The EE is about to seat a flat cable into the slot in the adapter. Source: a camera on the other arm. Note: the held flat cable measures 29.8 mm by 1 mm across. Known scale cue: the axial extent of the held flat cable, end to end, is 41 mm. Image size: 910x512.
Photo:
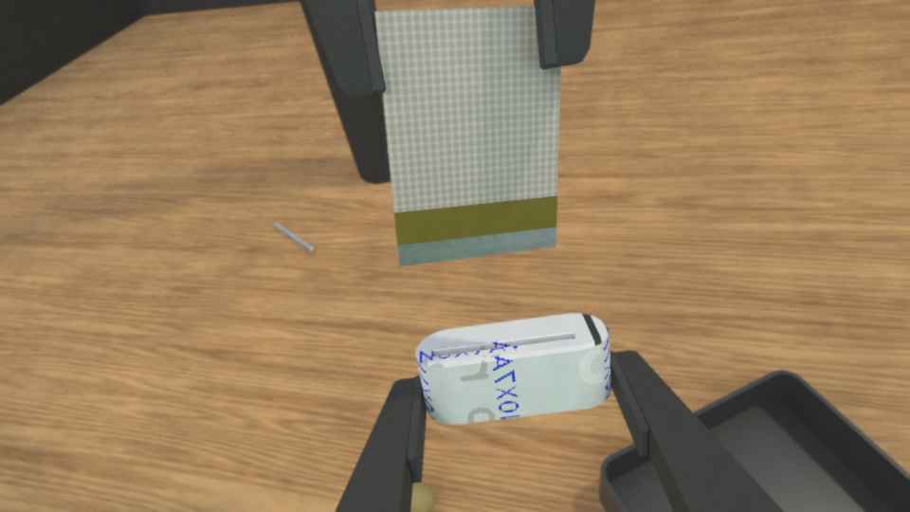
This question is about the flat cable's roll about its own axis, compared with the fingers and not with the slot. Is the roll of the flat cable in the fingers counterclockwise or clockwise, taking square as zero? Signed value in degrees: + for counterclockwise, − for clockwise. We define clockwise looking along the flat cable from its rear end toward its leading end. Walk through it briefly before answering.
Across its leading end, its midline runs from (400, 265) to (553, 246)
Square in the fingers, that would run from (400, 258) to (558, 252)
So it's rolled about 12° counterclockwise
So: +12

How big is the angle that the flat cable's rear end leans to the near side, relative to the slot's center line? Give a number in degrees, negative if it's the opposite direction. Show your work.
Leading end at (479, 255)
30 mm back along its center line: (474, 85)
If it were straight, that would be at (455, 87)
The difference has a component of 0.0 px to the near side
At about 0.47 px/mm, that's 0.0 / 0.47 = 0.0 mm
Its rear end leans asin(0.0 / 30) = 0° that way
So: 0

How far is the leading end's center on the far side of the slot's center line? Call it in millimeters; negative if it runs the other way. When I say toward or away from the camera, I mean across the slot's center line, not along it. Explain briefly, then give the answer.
Leading end at (479, 255), slot at (503, 344)
Gap along the axis ≈ 24.8 mm
Pushed straight in, it lands at (495, 367)
Its miss has a component of 21.8 px to the near side
Scale that way ≈ 2.61 px/mm
Offset = 21.8 / 2.61 = 8.4 mm
So: -8.4

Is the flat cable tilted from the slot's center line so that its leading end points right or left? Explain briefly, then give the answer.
Leading end at (479, 255)
30 mm back along its center line: (474, 85)
If it were straight, that would be at (455, 87)
The difference has a component of 18.7 px right
At about 6.11 px/mm, that's 18.7 / 6.11 = 3.1 mm
Its rear end leans asin(3.1 / 30) = 6° that way, so its leading end points left
So: Left

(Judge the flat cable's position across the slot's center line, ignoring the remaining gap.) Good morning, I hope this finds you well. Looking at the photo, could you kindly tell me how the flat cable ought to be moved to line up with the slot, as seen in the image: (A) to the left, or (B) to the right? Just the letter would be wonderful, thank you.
B

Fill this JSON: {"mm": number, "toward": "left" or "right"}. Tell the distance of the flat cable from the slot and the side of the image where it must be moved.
{"mm": 2.2, "toward": "right"}

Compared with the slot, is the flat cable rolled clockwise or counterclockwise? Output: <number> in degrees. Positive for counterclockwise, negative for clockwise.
+12

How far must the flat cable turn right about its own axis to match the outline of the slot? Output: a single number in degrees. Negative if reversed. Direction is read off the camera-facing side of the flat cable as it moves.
-12
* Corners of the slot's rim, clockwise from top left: (433, 350), (573, 332), (575, 337), (432, 356)
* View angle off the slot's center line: 58 degrees
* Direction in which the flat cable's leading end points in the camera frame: [0.04, 0.92, 0.39]
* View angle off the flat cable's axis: 68 degrees
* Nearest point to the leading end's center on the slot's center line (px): (488, 238)
